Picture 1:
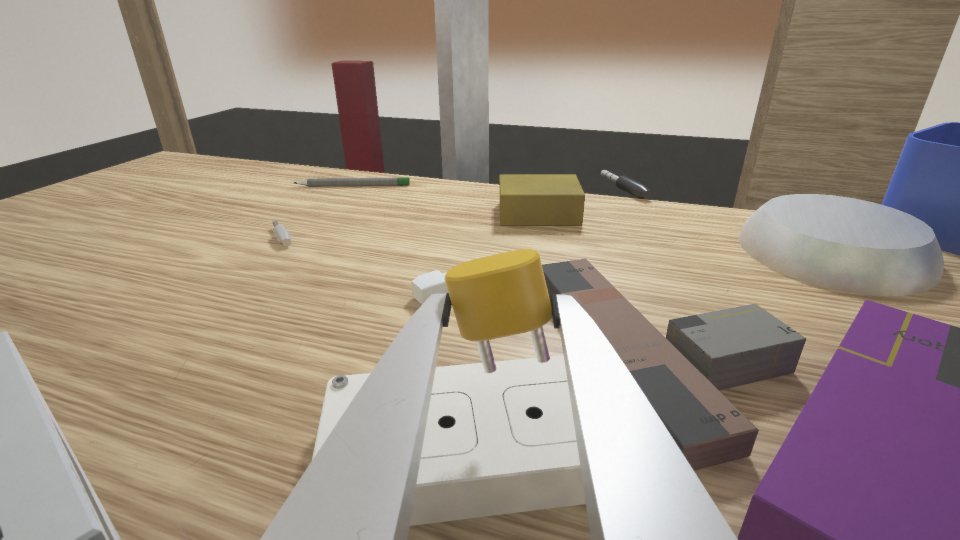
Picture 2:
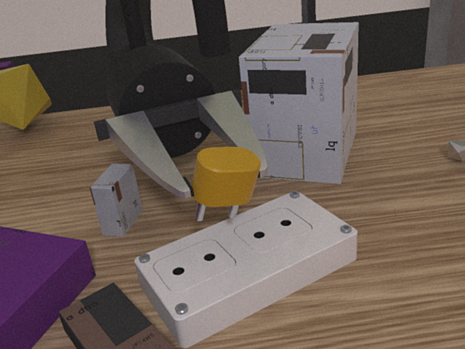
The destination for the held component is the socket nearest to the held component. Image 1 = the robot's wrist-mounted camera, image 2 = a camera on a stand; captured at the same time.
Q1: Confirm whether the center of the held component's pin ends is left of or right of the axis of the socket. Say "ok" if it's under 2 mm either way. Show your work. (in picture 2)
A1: Bottom at (215, 217), socket at (194, 264)
Gap along the axis ≈ 23.1 mm
Pushed straight in, it lands at (220, 251)
Its miss has a component of 27.6 px right
Scale that way ≈ 1.83 px/mm
Offset = 27.6 / 1.83 = 15.1 mm
Final answer: Right

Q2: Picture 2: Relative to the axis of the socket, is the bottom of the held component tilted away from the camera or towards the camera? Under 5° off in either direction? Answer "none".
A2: Away

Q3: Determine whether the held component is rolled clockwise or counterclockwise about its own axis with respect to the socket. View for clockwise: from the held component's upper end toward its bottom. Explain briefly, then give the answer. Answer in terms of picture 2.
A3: Across its bottom, its midline runs from (194, 219) to (235, 215)
Matched to the socket, that would run from (196, 221) to (233, 213)
So it's rolled about 10° clockwise
Final answer: Clockwise

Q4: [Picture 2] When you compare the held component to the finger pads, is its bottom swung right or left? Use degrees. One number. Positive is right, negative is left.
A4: -14

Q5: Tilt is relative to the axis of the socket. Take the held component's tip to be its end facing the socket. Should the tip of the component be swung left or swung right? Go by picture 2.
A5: It should be swung right.

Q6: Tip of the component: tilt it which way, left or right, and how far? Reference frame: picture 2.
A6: 16° to the right

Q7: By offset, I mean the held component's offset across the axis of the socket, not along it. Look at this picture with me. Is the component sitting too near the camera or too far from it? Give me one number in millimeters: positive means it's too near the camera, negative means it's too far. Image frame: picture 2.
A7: -6.7 mm

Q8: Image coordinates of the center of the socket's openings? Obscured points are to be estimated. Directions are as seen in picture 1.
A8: (558, 410)

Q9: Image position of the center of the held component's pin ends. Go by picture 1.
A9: (517, 366)

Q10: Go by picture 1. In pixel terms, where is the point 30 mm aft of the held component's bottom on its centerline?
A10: (497, 286)

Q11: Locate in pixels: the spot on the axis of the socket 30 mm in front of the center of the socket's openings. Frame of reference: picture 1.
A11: (564, 345)

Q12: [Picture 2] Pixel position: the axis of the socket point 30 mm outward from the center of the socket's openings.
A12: (186, 218)

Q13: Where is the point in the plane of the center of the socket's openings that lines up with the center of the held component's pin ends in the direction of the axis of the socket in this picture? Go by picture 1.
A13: (516, 415)

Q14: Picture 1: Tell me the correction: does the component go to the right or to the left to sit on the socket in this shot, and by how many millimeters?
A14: To the right, 15.8 millimeters

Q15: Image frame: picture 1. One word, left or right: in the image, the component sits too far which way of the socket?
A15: left
